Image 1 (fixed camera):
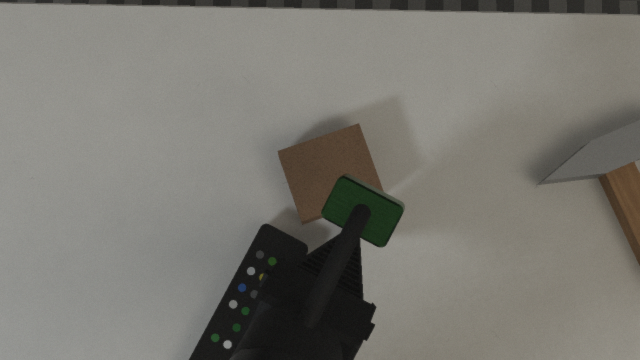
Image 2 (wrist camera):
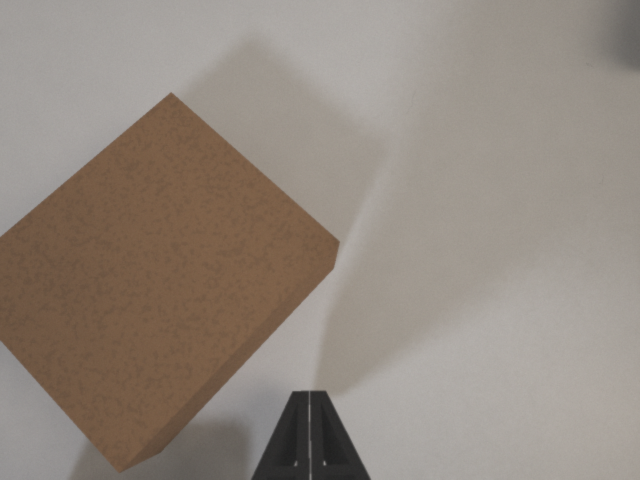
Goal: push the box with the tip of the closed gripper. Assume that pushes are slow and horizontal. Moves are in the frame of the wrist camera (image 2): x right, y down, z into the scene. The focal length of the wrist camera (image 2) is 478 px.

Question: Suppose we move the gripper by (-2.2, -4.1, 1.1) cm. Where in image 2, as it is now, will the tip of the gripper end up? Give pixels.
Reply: (234, 261)

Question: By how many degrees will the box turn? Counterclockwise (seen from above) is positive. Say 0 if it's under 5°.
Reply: 24

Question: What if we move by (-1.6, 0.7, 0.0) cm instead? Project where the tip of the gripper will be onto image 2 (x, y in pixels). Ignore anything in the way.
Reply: (250, 438)

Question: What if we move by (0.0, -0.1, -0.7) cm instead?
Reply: (308, 419)

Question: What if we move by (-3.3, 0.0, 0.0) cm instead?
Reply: (188, 414)
